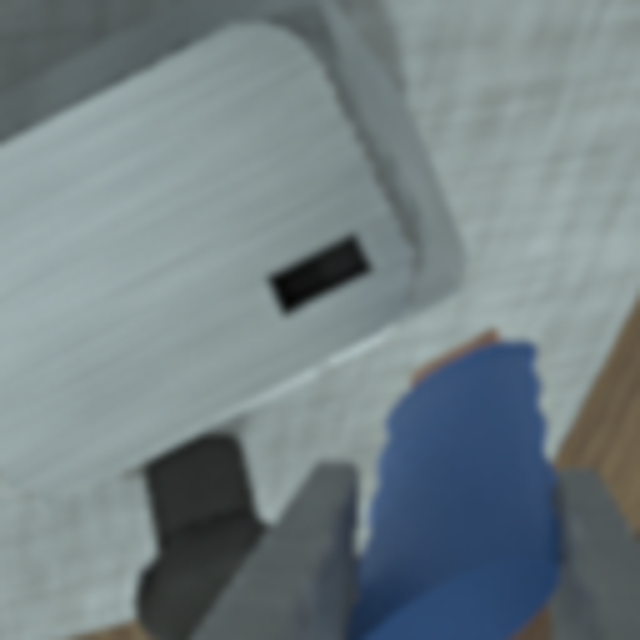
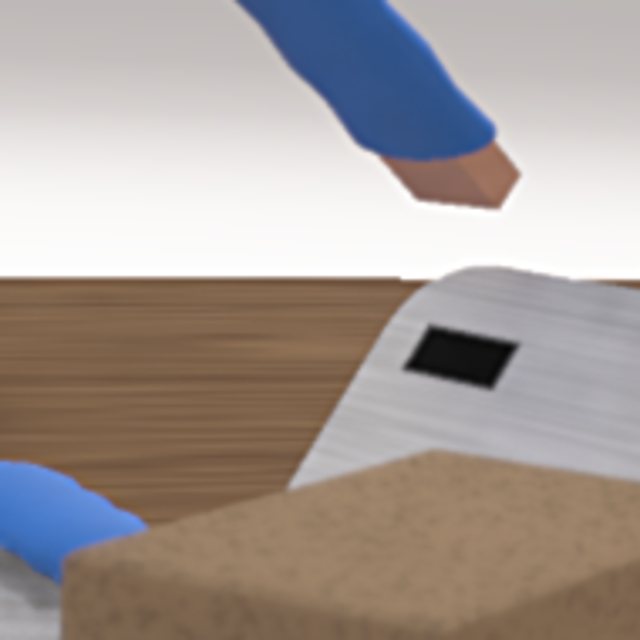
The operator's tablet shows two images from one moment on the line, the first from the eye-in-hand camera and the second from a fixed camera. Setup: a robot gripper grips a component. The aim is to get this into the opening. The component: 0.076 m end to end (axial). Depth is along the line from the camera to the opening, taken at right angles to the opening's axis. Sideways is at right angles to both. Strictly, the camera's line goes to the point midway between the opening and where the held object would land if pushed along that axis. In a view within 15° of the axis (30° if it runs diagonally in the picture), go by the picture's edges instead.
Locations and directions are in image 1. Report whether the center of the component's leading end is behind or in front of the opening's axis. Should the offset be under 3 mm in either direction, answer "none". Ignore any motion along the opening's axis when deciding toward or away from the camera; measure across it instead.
Behind

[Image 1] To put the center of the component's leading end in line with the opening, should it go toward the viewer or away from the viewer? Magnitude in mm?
Toward, 3.7 mm

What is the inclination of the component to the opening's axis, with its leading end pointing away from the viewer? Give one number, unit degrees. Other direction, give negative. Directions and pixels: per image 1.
-1.0

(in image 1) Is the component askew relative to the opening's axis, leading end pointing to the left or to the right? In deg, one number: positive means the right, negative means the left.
-2.5

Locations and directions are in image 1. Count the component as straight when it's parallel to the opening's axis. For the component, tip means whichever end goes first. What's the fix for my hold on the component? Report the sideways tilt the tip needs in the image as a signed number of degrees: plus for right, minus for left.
2.5°

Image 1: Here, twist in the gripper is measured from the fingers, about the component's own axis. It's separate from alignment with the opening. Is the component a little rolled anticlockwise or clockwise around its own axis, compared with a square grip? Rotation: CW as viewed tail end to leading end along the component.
Anticlockwise

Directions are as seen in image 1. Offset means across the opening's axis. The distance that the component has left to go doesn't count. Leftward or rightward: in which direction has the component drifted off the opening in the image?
Rightward

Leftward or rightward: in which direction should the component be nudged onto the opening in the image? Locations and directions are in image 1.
Leftward

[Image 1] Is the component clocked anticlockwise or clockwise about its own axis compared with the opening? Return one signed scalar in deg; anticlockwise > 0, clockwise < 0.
1.7

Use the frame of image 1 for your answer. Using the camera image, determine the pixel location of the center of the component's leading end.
(462, 363)

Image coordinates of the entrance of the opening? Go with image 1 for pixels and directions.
(319, 274)

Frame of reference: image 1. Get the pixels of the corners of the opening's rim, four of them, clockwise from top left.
(264, 277), (354, 231), (374, 271), (284, 317)

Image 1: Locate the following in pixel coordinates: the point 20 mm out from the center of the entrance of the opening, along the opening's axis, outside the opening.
(296, 306)

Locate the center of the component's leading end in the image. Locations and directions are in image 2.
(470, 189)

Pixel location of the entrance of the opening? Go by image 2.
(460, 356)

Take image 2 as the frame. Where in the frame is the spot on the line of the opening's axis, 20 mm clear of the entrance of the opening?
(365, 259)

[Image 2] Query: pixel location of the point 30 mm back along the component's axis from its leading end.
(334, 28)

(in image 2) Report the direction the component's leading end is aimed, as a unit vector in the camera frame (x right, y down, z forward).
[0.61, 0.52, 0.59]

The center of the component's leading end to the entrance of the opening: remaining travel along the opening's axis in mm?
0.3 mm

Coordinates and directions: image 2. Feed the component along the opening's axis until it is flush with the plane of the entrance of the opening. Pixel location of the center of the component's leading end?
(471, 191)

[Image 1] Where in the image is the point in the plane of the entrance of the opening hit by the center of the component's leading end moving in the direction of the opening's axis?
(462, 363)

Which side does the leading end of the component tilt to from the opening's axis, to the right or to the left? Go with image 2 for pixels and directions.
Left
